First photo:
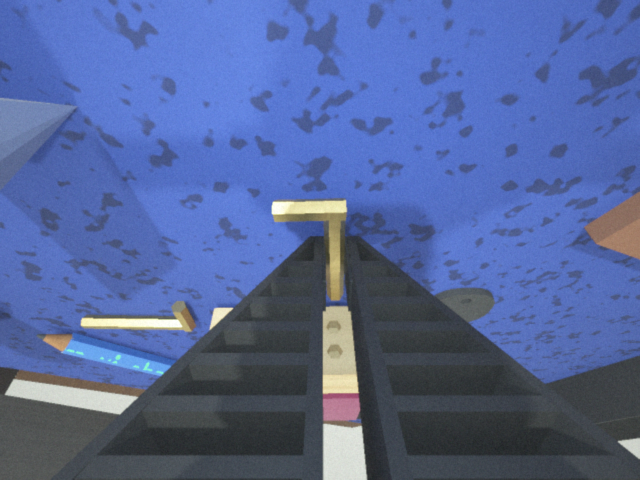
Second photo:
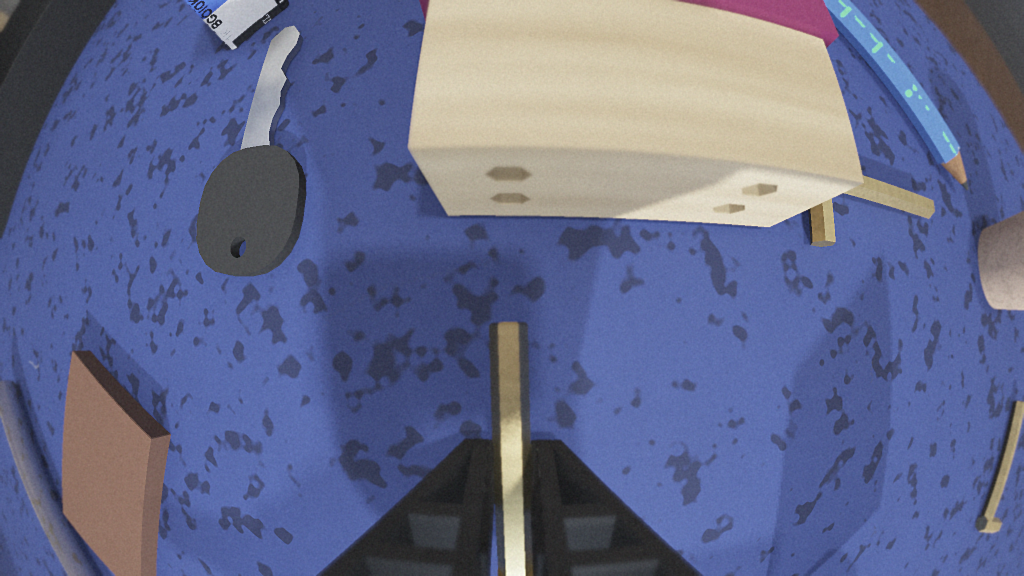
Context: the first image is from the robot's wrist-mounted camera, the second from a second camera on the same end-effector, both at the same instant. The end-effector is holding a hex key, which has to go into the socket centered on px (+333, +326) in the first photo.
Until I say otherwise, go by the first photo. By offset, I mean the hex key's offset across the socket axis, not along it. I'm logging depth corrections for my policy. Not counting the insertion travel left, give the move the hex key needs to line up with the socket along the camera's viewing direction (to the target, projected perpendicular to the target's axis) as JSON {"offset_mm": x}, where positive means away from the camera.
{"offset_mm": -4.0}
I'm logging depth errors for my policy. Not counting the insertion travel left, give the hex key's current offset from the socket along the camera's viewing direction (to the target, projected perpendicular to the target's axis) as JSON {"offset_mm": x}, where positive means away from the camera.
{"offset_mm": 4.0}
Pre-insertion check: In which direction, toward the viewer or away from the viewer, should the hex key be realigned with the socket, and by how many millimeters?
Toward the viewer, 4.0 mm
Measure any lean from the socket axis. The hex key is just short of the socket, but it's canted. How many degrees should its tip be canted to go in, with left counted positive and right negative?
+2.1°
